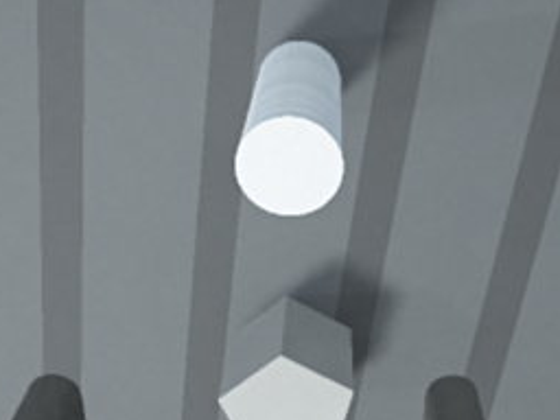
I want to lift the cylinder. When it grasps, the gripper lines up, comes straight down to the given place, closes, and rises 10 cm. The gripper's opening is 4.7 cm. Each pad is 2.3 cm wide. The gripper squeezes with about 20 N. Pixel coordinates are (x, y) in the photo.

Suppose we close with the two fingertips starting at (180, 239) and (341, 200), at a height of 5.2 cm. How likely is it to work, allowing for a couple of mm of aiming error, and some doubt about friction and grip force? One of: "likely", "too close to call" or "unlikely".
unlikely
